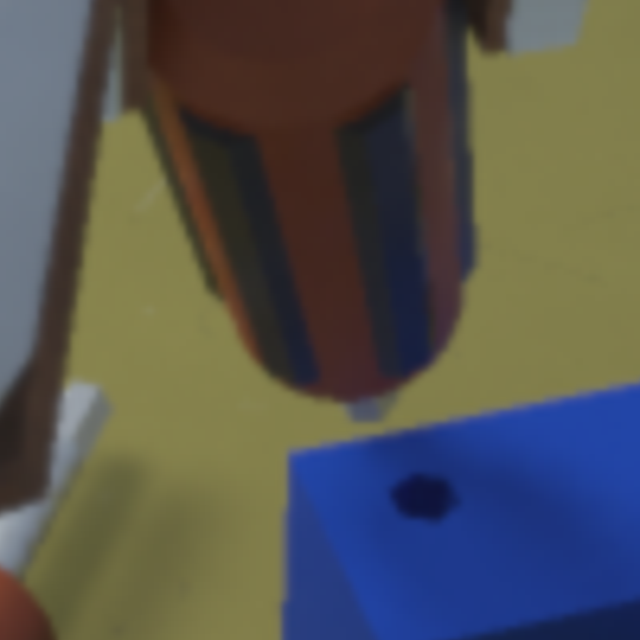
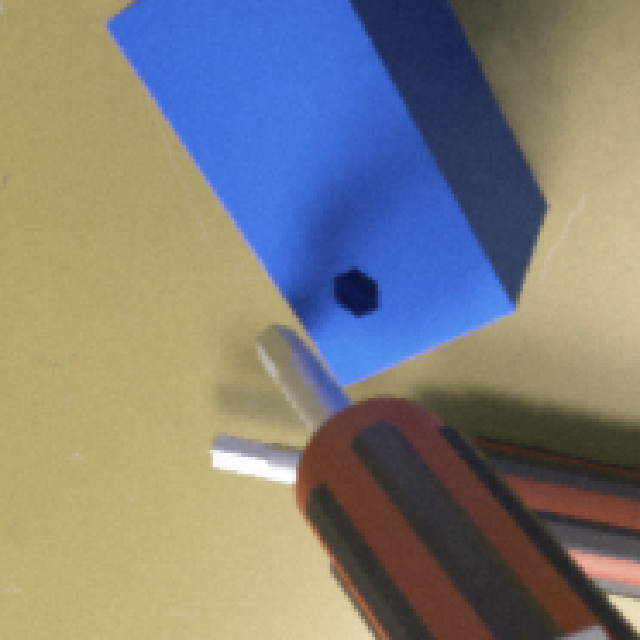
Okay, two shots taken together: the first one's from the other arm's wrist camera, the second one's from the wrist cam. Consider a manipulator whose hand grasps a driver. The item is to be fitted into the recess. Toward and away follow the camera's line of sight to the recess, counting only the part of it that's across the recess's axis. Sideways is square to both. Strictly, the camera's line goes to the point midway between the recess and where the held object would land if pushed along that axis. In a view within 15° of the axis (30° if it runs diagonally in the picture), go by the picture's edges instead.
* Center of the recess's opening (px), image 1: (424, 497)
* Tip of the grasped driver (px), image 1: (368, 396)
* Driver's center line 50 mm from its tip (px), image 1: (337, 243)
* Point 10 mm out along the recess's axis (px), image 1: (431, 422)
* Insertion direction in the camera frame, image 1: [-0.05, 0.69, 0.72]
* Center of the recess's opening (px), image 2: (356, 293)
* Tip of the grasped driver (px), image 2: (276, 343)
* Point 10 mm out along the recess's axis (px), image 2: (339, 326)
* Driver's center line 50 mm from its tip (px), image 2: (415, 527)
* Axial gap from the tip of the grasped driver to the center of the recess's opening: 1.6 mm
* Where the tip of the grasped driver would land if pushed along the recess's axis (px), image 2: (279, 338)
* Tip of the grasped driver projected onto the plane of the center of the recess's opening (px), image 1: (367, 408)
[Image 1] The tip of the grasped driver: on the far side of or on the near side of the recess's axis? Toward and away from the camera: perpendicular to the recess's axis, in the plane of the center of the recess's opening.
Far side
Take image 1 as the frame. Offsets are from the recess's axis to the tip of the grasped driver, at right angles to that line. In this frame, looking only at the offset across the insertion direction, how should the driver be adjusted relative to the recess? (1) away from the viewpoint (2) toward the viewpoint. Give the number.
2
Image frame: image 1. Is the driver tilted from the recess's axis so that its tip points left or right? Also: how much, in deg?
Right, 3 deg
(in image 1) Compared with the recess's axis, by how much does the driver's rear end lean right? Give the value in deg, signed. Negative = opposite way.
-3
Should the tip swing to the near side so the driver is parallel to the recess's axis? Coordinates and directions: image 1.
Yes
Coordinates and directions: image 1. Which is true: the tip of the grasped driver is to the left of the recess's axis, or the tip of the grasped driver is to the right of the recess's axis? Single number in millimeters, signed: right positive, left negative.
-6.4
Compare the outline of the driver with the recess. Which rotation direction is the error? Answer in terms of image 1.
Counterclockwise
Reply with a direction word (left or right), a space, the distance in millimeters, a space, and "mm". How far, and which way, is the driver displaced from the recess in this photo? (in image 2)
left 5.9 mm
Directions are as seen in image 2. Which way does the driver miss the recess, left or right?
left
